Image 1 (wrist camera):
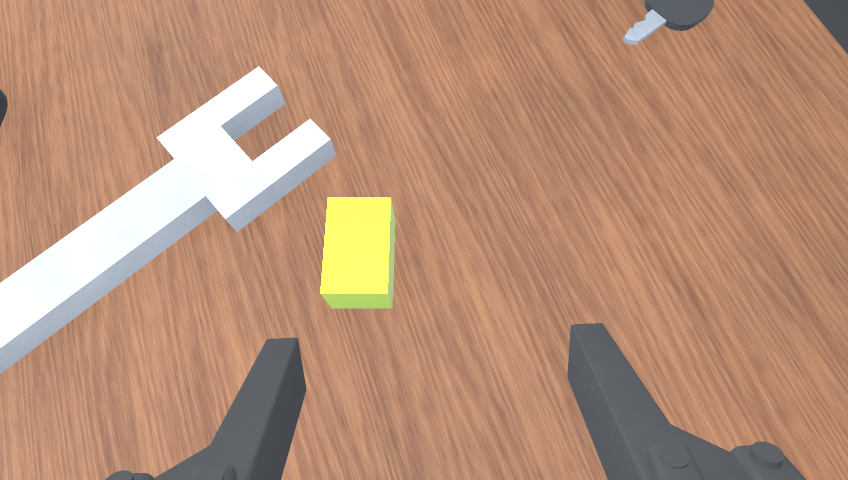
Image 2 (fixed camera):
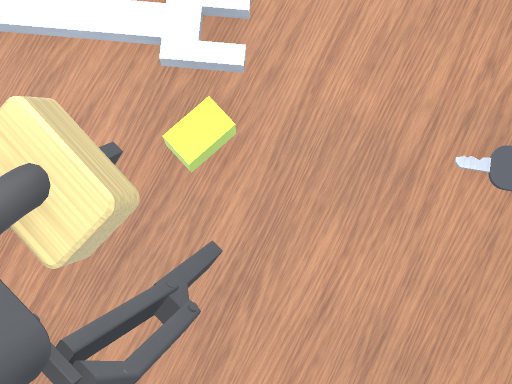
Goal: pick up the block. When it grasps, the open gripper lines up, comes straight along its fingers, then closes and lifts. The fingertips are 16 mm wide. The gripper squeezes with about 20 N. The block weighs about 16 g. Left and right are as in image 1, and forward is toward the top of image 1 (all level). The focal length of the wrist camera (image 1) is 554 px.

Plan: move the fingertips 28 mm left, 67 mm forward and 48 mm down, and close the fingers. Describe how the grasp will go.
It's held firmly, and lifts cleanly.
